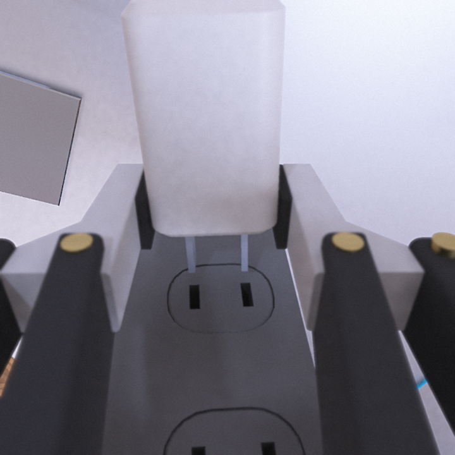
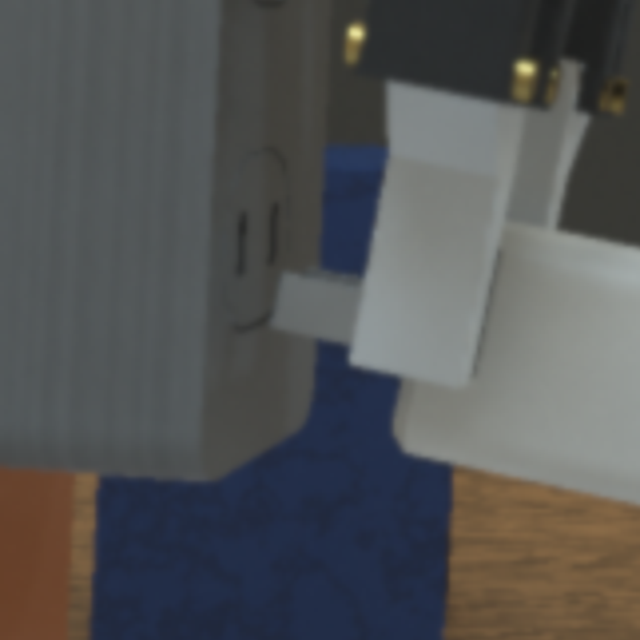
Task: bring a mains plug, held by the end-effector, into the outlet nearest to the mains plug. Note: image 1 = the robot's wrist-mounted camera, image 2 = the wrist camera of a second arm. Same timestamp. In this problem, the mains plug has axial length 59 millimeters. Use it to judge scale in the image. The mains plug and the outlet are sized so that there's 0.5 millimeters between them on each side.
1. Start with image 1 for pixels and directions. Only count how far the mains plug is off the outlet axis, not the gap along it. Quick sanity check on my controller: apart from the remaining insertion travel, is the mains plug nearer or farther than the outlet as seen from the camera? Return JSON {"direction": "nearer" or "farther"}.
{"direction": "farther"}

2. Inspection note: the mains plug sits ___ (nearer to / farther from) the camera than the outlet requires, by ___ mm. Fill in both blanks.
Farther from, 6.4 mm

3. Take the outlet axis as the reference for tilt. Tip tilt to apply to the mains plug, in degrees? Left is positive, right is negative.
+3°

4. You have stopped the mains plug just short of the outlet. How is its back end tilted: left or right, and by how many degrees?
Left, 3°

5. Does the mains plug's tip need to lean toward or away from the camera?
It needs to lean away from the camera.

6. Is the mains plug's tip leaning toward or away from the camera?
It's leaning toward the camera.

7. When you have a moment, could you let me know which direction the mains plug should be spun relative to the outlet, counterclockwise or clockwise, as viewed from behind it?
Counterclockwise

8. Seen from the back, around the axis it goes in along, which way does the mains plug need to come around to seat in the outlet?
Counterclockwise

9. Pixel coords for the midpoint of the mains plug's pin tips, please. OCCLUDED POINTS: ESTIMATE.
x=218, y=264

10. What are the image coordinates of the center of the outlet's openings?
x=220, y=295

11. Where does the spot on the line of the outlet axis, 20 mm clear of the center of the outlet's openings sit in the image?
x=222, y=236

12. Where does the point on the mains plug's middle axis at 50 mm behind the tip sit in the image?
x=207, y=50

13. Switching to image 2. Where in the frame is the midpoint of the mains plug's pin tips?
x=288, y=295

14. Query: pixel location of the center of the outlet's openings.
x=257, y=238

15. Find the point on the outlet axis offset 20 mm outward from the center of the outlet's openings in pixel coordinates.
x=424, y=248

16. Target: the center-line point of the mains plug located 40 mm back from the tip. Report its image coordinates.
x=620, y=368

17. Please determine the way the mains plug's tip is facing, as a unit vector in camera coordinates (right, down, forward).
[-0.98, -0.20, 0.08]

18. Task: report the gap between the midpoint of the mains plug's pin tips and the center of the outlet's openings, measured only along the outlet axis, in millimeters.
3.9 mm

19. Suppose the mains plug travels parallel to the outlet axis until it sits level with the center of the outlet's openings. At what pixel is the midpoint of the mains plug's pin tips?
x=255, y=294

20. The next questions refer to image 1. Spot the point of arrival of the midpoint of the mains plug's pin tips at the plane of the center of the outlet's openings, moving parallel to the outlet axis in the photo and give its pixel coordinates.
x=218, y=275
